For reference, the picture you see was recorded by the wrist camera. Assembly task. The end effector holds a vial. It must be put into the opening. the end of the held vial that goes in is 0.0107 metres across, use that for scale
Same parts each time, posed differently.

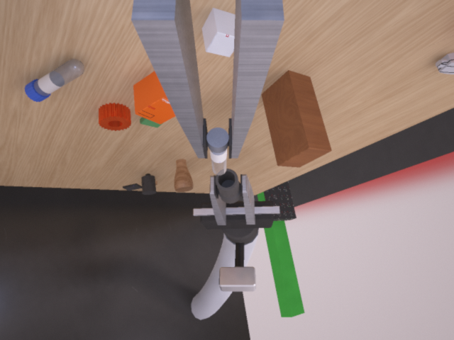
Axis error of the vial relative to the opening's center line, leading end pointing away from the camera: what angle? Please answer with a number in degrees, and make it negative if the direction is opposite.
+2
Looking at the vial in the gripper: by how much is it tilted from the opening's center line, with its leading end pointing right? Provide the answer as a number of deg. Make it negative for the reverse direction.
-5
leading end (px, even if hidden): (219, 168)

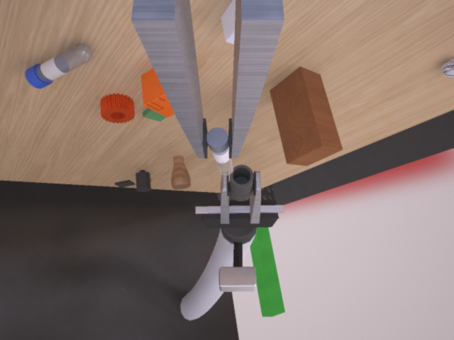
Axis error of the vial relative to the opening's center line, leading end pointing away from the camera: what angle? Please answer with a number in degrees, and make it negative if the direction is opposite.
0
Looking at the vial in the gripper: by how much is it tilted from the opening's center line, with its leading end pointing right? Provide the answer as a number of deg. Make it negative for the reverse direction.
+4
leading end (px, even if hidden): (226, 169)

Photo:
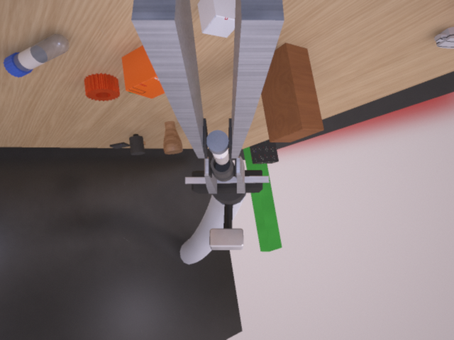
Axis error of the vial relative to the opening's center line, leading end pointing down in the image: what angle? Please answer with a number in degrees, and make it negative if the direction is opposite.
0
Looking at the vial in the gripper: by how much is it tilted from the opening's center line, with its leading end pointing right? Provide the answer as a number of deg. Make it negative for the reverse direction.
0
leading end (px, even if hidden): (221, 157)
